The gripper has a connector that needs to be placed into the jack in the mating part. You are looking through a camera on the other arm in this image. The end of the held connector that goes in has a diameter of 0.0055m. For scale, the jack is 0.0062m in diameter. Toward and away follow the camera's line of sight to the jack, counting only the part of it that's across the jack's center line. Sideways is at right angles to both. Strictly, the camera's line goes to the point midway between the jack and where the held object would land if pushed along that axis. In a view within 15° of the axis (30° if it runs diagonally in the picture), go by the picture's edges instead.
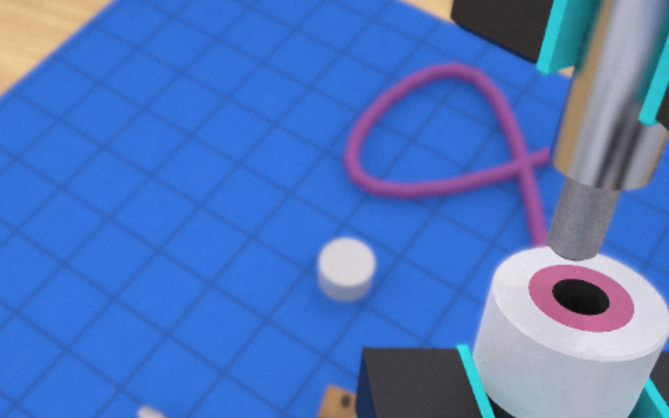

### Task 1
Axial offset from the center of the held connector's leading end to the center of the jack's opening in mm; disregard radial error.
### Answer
5.4 mm
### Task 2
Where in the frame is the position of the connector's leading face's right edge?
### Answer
(588, 255)
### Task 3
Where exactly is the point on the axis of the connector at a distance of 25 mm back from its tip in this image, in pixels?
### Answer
(647, 26)
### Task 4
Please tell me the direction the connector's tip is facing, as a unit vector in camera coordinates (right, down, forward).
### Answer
[-0.03, 0.78, 0.63]
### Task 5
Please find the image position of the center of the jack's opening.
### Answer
(580, 296)
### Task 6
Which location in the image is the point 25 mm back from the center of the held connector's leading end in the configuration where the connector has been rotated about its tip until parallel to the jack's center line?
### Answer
(647, 26)
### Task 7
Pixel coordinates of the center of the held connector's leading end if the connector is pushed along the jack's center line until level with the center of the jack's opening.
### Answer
(557, 288)
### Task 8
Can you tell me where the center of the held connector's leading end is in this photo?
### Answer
(570, 250)
